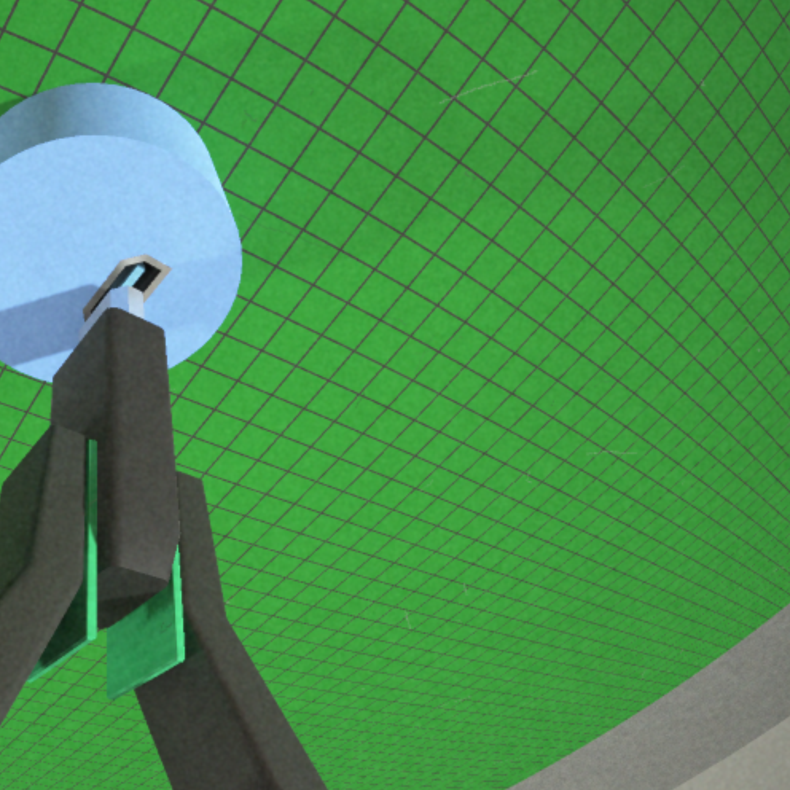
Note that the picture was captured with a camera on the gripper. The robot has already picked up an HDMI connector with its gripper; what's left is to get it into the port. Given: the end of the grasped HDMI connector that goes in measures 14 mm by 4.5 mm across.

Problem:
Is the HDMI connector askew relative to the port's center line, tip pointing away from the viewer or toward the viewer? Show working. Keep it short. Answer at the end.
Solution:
Tip at (106, 314)
30 mm back along its center line: (107, 465)
If it were straight, that would be at (115, 450)
The difference has a component of 15.7 px away from the viewer
At about 5.34 px/mm, that's 15.7 / 5.34 = 2.9 mm
Its rear end leans asin(2.9 / 30) = 6° that way, so its tip points toward the viewer
Answer: Toward
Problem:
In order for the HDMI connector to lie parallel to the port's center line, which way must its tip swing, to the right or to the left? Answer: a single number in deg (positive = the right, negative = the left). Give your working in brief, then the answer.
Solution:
Tip at (106, 314)
30 mm back along its center line: (107, 465)
If it were straight, that would be at (115, 450)
The difference has a component of 8.9 px to the left
At about 7.69 px/mm, that's 8.9 / 7.69 = 1.2 mm
Its rear end leans asin(1.2 / 30) = 2° that way, so its tip points to the right
Answer: -2
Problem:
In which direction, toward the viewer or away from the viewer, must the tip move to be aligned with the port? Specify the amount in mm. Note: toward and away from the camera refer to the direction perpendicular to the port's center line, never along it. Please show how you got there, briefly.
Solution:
Tip at (106, 314), port at (121, 296)
Gap along the axis ≈ 2.1 mm
Pushed straight in, it lands at (106, 307)
Its miss has a component of 10.1 px away from the viewer
Scale that way ≈ 5.16 px/mm
Offset = 10.1 / 5.16 = 2.0 mm
Answer: Toward, 2.0 mm
